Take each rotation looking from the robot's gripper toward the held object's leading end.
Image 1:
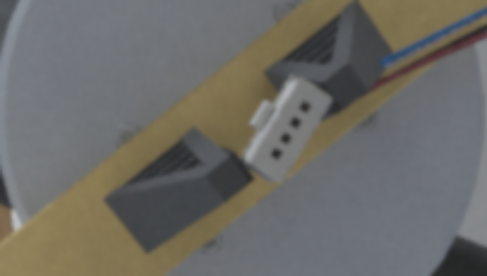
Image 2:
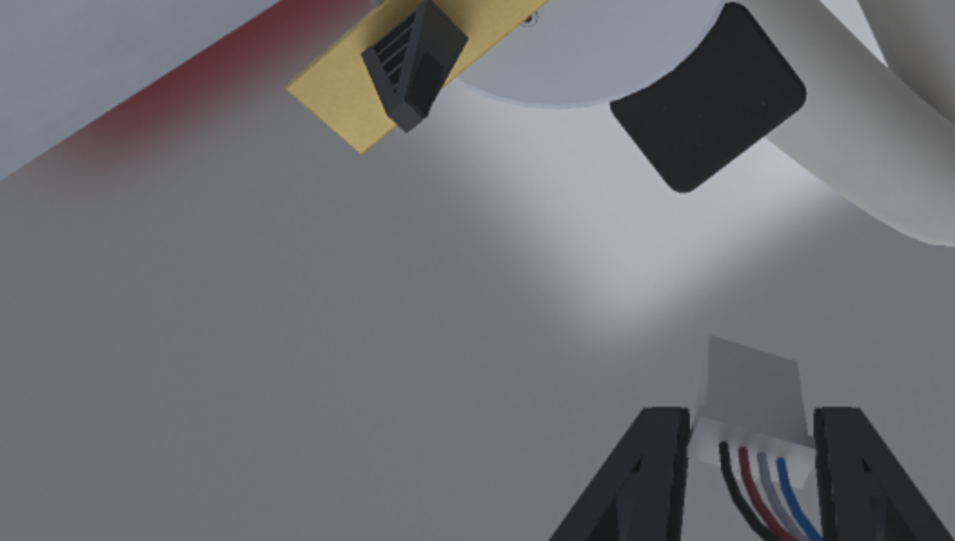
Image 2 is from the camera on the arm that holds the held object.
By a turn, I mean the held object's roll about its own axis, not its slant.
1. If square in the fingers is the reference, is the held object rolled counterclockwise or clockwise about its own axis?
clockwise
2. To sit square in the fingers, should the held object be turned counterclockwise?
yes
